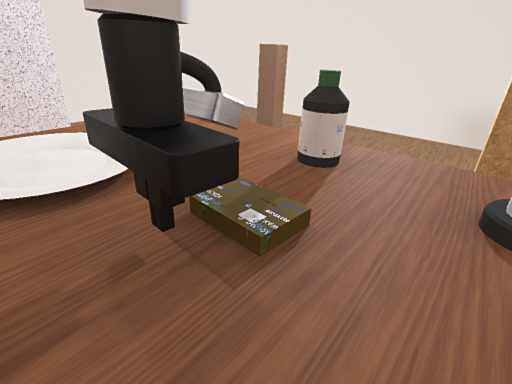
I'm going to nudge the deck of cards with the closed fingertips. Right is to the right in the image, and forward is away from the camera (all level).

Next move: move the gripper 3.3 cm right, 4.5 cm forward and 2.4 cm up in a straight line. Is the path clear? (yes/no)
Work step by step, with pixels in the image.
Path of the gripper's tip: [163, 225] to [210, 178]
Height above the table: 1.5 cm to 3.9 cm
Nothing is in the way.
Answer: yes
